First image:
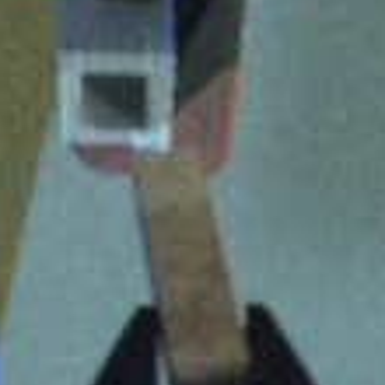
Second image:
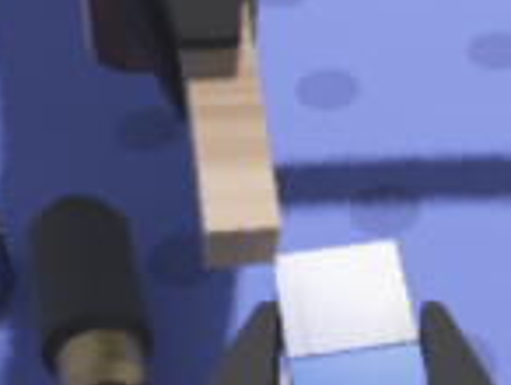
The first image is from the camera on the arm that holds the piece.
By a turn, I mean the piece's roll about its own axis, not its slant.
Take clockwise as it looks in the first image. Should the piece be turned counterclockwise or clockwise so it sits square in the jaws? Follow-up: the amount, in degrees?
0 deg
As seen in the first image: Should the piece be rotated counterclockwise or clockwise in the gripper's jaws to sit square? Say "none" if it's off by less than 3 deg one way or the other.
none
